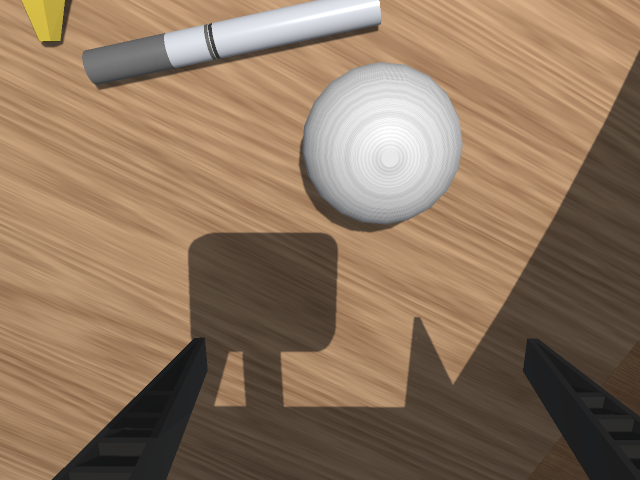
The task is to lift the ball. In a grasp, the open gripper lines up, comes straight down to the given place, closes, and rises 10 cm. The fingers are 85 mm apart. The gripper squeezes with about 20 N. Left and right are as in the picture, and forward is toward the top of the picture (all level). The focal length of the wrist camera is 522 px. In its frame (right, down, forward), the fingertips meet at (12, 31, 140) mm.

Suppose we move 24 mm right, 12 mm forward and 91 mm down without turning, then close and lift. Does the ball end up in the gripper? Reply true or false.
false
